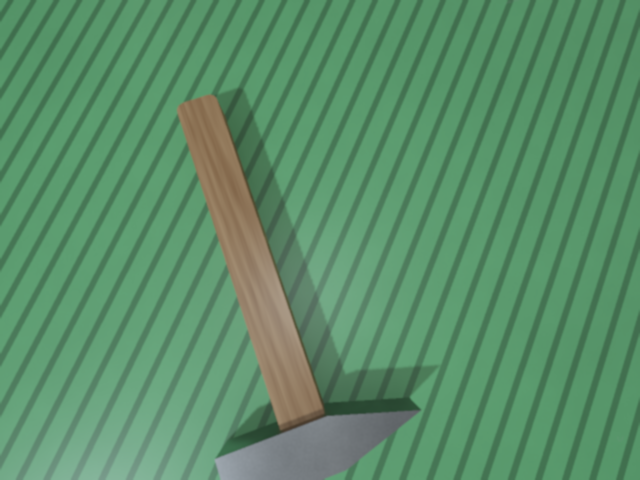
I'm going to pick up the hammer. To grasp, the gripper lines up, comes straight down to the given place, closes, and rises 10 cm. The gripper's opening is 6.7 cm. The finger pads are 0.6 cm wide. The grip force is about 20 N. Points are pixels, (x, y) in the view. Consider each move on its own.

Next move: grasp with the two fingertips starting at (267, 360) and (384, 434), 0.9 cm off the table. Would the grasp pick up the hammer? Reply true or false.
false

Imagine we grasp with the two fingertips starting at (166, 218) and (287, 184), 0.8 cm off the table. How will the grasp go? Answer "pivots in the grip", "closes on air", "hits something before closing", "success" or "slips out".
pivots in the grip
